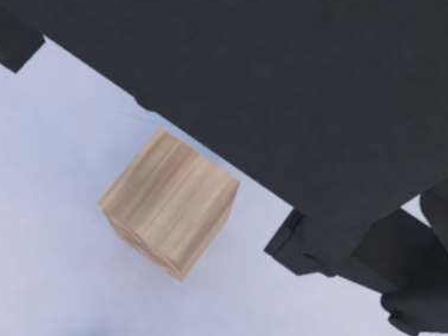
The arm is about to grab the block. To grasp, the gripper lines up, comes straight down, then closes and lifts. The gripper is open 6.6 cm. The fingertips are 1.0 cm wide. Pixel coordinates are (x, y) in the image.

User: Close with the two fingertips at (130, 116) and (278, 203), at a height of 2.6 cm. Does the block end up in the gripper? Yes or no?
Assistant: No
